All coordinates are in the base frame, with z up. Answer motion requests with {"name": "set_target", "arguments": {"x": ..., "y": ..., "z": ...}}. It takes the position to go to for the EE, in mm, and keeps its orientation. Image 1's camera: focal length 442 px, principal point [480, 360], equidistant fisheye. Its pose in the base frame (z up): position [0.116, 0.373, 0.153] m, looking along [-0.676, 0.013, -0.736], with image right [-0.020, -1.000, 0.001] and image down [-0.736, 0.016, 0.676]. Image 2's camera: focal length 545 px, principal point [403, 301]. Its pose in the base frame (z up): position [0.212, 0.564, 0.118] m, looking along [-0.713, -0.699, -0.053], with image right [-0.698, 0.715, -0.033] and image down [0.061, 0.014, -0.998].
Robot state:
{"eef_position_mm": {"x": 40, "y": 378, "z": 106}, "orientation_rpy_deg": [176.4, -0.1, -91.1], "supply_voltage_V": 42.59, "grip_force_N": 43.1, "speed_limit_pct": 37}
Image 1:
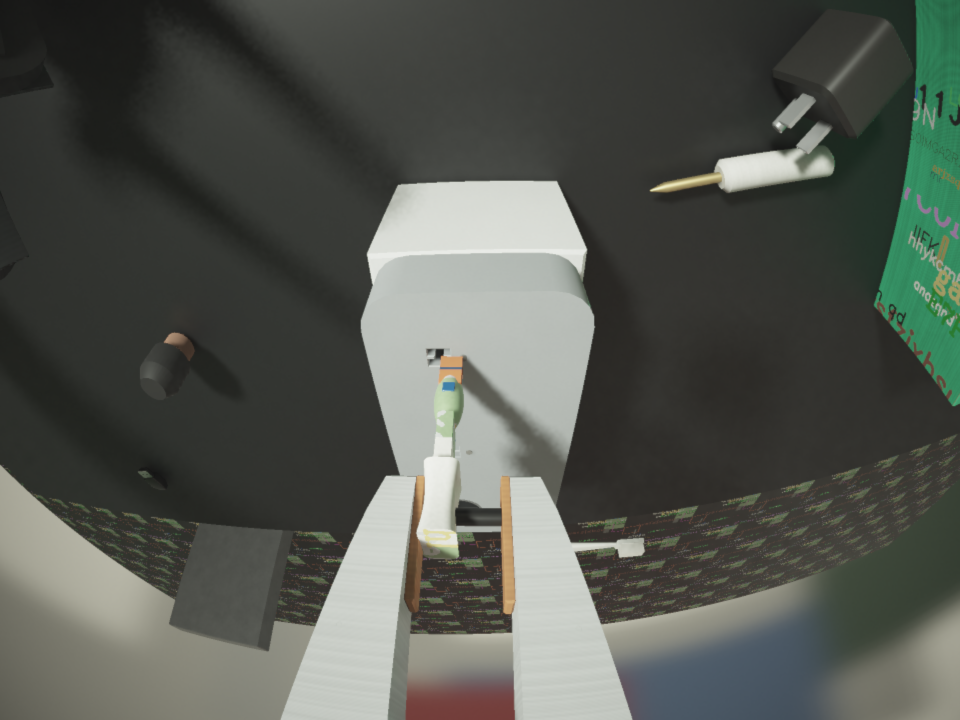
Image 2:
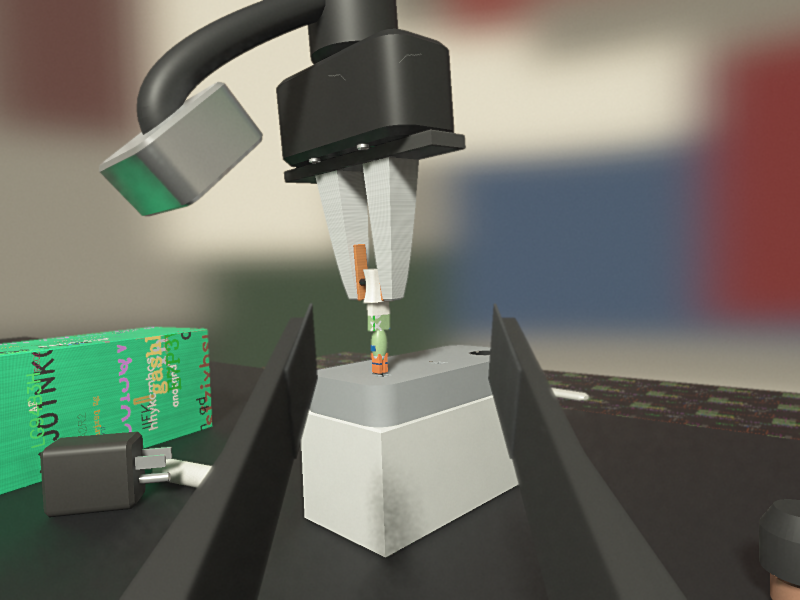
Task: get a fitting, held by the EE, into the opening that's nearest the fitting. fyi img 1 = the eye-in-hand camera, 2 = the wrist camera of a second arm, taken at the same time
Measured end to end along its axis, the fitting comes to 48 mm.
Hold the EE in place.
{"name": "set_target", "arguments": {"x": 40, "y": 378, "z": 106}}
